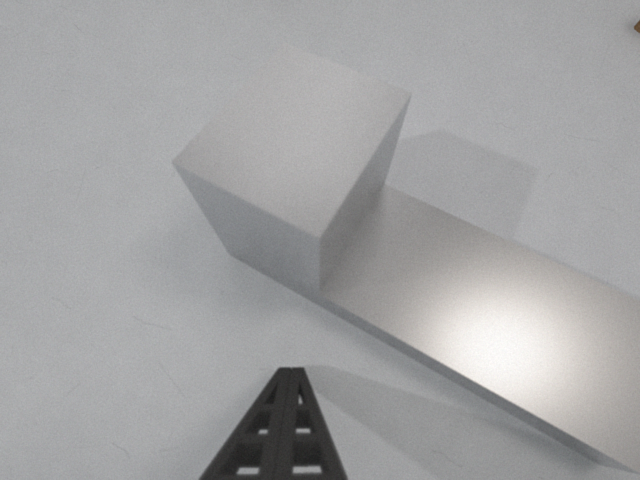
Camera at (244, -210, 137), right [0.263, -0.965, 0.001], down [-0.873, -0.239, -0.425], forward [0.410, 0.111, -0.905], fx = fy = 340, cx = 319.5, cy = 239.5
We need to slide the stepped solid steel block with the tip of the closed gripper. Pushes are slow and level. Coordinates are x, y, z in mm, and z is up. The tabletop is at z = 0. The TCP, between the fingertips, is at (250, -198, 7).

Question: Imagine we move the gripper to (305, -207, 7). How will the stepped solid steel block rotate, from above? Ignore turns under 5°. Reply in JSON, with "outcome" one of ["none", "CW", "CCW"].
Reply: {"outcome": "CW"}
